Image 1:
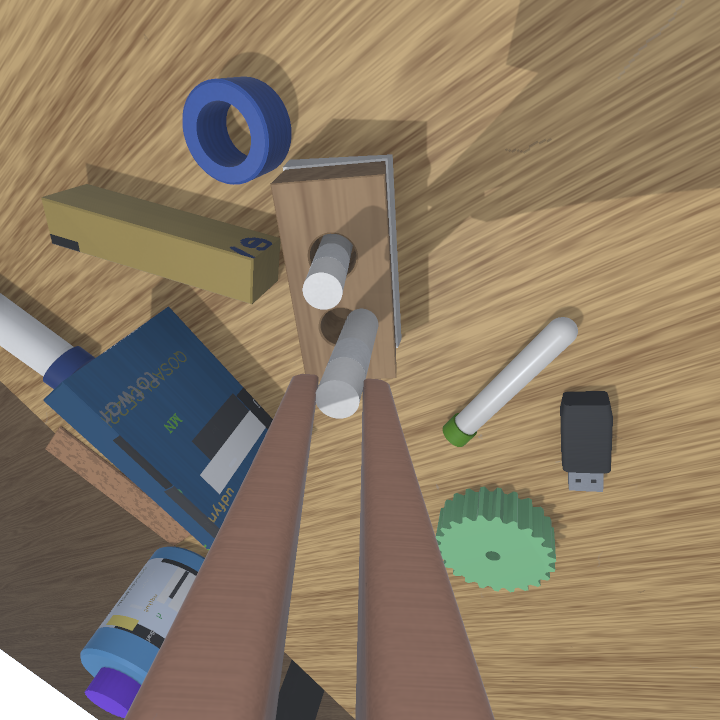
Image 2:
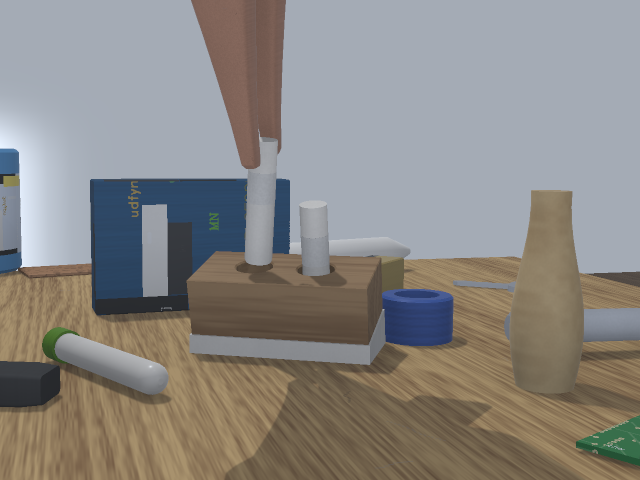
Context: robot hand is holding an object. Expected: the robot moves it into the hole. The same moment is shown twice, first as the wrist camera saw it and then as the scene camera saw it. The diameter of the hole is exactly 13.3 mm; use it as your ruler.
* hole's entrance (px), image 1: (341, 328)
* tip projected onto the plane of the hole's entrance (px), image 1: (363, 315)
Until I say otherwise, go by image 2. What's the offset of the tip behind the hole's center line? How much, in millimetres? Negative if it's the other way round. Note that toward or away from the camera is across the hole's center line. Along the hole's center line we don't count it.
-7.8
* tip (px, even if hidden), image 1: (362, 322)
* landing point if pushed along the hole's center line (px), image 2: (259, 273)
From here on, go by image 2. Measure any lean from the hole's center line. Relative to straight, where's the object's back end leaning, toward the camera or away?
It's leaning away from the camera.
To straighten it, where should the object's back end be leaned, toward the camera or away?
It should be leaned toward the camera.
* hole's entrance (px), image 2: (254, 266)
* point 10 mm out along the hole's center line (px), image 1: (338, 344)
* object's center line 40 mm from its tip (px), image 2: (263, 147)
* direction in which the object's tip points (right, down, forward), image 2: [-0.06, 0.96, 0.28]
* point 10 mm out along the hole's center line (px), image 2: (252, 239)
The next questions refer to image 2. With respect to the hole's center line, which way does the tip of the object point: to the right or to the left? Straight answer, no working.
left
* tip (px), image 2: (258, 261)
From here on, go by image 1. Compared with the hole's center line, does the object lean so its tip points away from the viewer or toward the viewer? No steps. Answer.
away
